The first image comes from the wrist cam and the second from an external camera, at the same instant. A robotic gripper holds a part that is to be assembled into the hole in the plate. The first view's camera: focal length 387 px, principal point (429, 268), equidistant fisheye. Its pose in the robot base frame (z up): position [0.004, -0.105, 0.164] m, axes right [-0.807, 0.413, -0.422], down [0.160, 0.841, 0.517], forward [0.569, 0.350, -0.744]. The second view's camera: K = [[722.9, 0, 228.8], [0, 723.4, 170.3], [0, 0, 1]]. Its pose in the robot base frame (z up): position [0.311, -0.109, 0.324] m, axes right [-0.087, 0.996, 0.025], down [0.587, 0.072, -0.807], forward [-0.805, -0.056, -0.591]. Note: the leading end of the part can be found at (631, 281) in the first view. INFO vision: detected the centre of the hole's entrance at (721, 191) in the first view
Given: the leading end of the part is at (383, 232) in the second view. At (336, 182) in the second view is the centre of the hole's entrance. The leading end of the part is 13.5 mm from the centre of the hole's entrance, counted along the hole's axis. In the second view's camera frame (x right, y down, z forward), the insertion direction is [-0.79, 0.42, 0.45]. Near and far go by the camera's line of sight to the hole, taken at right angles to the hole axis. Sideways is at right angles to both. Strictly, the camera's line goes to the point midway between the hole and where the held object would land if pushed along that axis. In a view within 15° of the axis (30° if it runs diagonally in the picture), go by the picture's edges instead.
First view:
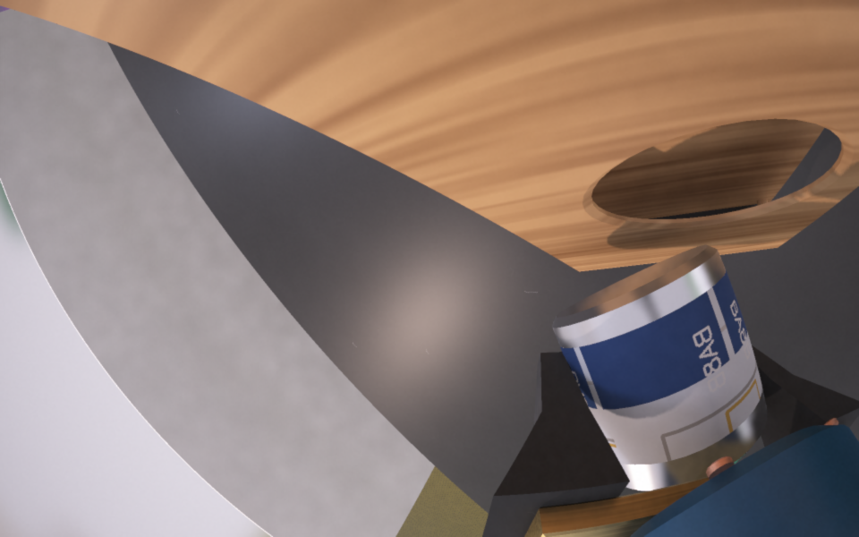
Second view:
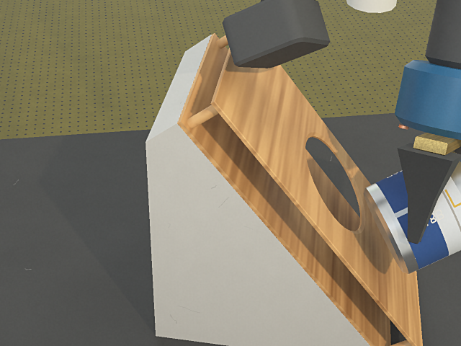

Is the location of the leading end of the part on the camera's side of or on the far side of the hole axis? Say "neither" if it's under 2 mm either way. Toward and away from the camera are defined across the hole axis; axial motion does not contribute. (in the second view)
camera's side
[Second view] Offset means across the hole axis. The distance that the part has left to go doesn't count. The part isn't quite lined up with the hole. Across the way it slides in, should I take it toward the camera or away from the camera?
away
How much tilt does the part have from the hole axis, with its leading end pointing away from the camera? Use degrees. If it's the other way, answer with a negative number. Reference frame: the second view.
-22
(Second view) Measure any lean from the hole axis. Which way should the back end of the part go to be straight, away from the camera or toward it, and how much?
Toward the camera, 22 degrees.
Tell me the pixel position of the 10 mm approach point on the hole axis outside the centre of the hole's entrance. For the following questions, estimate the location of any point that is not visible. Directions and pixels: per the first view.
(730, 238)
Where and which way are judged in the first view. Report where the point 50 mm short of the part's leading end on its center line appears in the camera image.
(687, 439)
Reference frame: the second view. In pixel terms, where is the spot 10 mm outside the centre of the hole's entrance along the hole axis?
(351, 174)
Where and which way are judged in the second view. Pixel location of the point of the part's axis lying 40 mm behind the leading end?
(452, 199)
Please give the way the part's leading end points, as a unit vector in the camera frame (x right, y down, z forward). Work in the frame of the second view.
[-0.90, 0.44, 0.09]
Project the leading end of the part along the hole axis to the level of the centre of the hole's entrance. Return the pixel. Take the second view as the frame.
(360, 241)
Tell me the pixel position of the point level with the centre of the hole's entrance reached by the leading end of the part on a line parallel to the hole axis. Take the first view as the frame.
(626, 232)
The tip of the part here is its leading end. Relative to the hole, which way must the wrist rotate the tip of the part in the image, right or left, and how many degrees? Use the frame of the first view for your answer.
Right, 18 degrees
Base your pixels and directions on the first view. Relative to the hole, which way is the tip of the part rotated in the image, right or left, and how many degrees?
Left, 18 degrees
